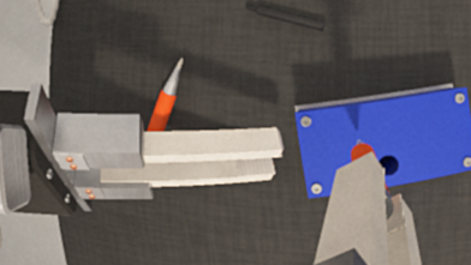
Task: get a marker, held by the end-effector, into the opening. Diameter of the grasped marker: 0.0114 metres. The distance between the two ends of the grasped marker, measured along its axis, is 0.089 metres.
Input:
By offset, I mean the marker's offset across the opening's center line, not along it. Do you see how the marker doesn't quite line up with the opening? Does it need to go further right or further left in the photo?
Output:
It needs to go further right.

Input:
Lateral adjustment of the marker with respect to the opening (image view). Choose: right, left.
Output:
Right

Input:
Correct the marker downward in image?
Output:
Yes

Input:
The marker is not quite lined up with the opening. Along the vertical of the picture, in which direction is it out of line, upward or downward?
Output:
Upward

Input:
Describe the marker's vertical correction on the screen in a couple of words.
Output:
Move it down

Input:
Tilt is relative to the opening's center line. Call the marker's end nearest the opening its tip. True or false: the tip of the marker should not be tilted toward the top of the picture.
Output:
True

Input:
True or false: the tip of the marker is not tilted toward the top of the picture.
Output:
False
